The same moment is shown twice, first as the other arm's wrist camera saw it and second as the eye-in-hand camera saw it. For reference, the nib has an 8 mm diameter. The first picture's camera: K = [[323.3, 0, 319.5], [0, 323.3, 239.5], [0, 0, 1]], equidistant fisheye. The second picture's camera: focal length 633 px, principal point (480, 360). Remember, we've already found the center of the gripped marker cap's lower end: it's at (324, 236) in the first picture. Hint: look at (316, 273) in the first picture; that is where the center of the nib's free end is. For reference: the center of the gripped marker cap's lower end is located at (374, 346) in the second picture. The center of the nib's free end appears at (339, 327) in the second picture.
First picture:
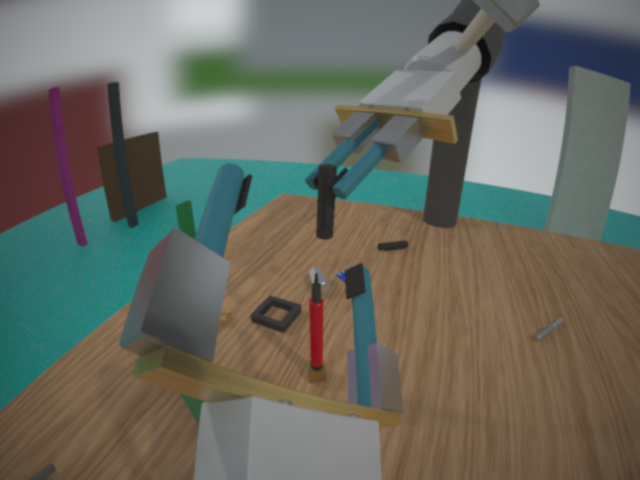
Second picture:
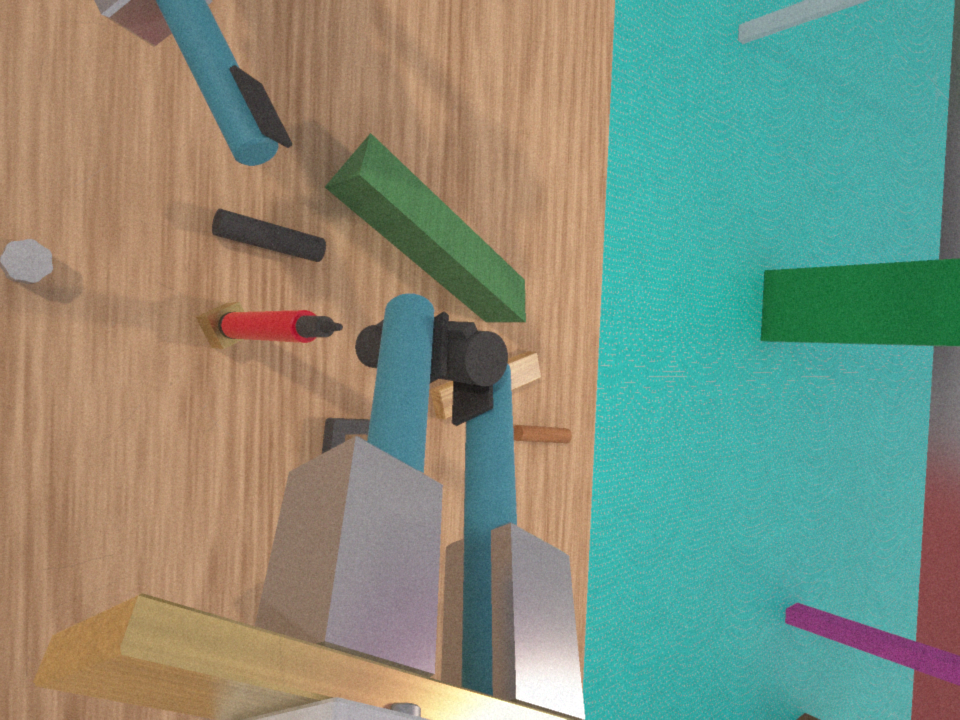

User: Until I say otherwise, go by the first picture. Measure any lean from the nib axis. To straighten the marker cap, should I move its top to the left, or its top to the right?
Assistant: Top to the left
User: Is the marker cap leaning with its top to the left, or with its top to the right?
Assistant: Top to the right
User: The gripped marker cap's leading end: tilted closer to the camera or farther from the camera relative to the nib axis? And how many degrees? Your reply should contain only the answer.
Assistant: Closer, 1°
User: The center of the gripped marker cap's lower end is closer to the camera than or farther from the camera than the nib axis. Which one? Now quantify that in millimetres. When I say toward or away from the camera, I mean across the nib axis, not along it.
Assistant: Farther, 4 mm
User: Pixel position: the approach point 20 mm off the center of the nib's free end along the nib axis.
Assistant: (316, 250)
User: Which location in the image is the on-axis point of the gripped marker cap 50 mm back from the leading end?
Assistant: (327, 167)
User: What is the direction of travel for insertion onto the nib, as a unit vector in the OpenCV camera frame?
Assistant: [0.00, 0.90, 0.44]
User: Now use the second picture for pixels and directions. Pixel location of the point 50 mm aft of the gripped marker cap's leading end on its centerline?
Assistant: (484, 358)
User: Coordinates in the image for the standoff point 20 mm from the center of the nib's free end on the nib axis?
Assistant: (371, 327)
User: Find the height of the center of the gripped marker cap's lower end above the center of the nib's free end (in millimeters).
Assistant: 29 mm
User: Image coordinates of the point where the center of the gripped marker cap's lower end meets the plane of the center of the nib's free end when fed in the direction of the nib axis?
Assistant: (326, 343)
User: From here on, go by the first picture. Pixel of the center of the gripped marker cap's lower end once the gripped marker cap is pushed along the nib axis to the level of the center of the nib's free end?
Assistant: (324, 271)
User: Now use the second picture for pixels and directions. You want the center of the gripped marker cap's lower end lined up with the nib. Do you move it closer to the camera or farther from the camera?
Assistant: Farther
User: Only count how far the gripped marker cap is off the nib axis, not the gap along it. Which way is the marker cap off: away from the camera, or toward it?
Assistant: toward
